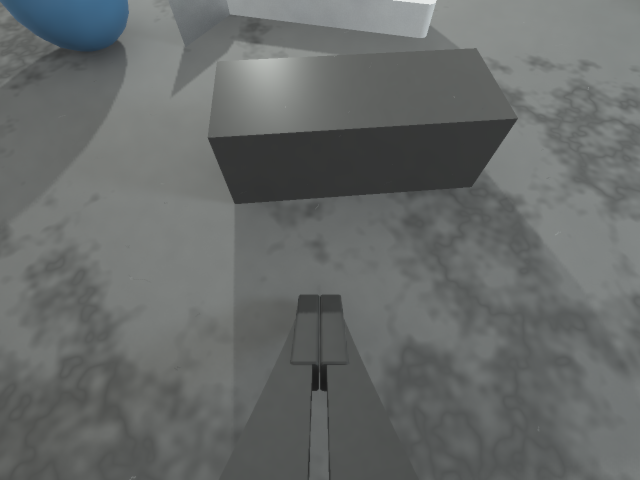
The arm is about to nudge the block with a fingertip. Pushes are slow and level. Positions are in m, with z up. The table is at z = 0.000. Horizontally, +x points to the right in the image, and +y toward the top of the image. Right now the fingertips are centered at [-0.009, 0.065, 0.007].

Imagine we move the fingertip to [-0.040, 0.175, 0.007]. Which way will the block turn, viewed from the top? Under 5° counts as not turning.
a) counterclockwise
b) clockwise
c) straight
b

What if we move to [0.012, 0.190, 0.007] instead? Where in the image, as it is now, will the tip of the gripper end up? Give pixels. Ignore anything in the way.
[353, 107]
